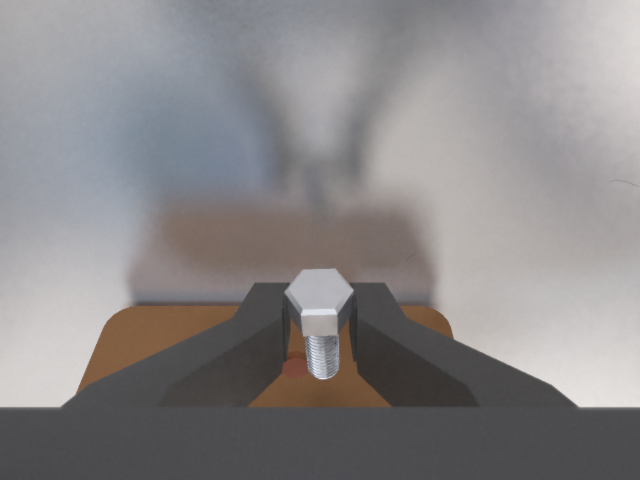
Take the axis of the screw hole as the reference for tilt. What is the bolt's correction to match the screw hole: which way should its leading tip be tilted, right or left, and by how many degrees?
Left, 2.3 degrees

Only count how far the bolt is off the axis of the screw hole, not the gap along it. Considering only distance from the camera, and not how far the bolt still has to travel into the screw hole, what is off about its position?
It is too close to the camera

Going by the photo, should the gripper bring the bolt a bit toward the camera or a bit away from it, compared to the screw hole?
A bit away from the camera, 8 mm.

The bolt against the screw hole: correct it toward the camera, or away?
away

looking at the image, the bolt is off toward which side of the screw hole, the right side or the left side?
the right side
